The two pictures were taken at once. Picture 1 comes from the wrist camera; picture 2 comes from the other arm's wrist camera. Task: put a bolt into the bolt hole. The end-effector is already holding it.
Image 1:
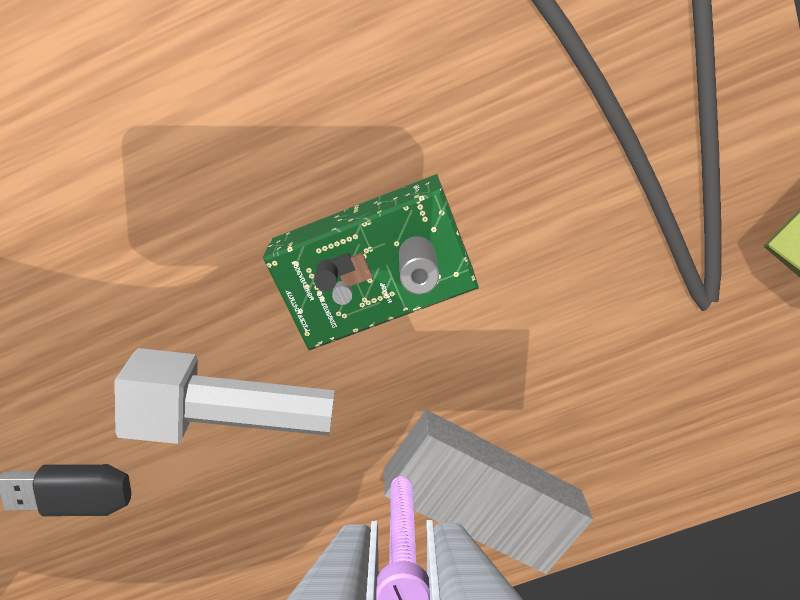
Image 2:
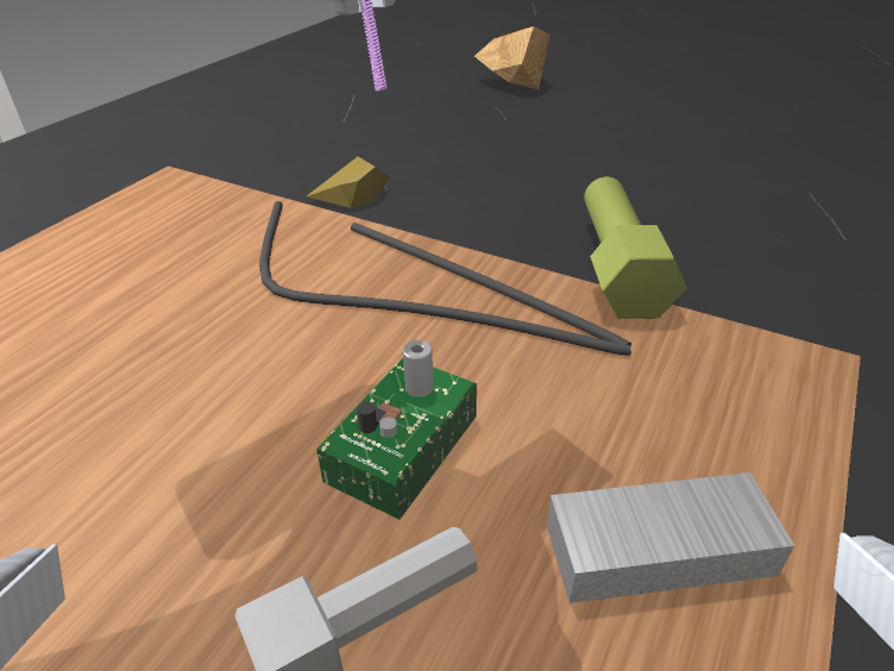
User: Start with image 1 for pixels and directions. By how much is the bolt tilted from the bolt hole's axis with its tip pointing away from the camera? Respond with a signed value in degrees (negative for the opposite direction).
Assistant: 10
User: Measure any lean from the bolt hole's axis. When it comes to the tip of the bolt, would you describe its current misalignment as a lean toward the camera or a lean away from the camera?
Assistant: Away
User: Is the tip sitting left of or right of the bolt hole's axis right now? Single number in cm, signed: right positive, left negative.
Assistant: -0.59
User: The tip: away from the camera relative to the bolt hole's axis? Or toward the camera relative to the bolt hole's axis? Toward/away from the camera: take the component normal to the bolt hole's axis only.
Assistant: Toward
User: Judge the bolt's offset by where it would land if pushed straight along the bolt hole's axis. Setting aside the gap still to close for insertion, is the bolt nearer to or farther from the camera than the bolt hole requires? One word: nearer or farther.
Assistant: nearer
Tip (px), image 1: (401, 485)
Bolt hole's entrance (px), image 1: (419, 276)
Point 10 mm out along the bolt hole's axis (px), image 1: (421, 292)
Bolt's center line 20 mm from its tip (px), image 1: (402, 571)
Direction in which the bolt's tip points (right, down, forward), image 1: [0.00, -0.22, 0.98]
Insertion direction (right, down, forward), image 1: [-0.02, -0.39, 0.92]
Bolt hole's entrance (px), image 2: (417, 348)
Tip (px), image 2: (381, 89)
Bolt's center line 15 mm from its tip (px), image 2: (369, 21)
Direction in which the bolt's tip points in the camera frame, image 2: [0.13, 0.85, 0.52]
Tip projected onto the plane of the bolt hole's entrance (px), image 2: (398, 353)
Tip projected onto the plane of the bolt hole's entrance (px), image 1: (394, 269)
